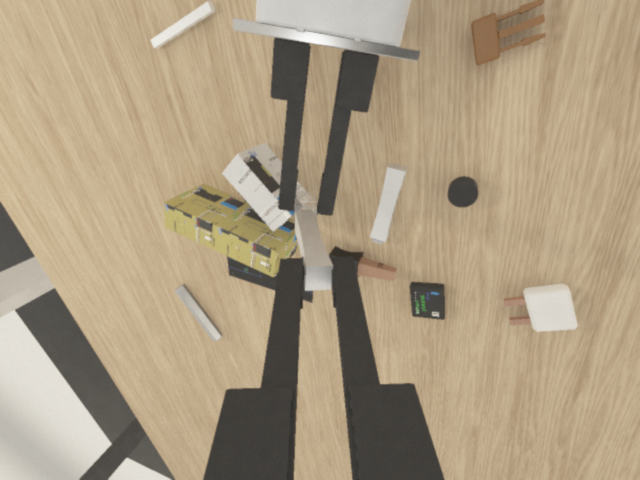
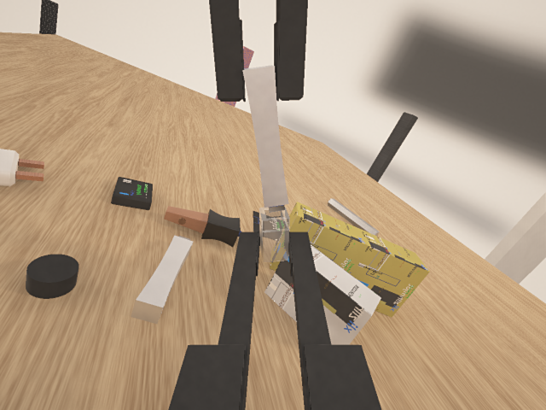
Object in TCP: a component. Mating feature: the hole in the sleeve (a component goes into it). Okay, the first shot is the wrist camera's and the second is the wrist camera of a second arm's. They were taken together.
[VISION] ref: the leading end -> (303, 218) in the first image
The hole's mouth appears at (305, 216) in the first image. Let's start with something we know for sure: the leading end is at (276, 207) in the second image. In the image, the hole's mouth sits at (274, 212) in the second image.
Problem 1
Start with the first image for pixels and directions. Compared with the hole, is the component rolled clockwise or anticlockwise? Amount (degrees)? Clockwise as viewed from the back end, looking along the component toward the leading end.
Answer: Clockwise, 4°
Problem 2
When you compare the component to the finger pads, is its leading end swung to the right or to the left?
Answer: Left
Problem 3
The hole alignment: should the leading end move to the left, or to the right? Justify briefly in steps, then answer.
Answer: Leading end at (303, 218), hole at (305, 216)
Gap along the axis ≈ 3.6 mm
Pushed straight in, it lands at (304, 216)
Its miss has a component of 1.9 px to the left
Scale that way ≈ 1.34 px/mm
Offset = 1.9 / 1.34 = 1.4 mm
So: Right
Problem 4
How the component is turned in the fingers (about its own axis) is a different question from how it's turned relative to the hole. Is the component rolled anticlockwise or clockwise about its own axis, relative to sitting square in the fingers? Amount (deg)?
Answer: Clockwise, 4°
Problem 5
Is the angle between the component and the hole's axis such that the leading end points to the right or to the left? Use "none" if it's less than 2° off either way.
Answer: Left
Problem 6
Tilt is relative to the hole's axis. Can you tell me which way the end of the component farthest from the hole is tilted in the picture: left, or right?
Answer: Right
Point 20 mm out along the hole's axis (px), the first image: (305, 228)
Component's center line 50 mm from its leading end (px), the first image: (312, 253)
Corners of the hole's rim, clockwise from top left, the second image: (264, 209), (280, 208), (283, 216), (266, 217)
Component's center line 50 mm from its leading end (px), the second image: (265, 123)
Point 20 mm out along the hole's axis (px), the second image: (274, 182)
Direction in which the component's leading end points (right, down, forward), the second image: [0.12, 0.86, 0.49]
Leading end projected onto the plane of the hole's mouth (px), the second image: (276, 212)
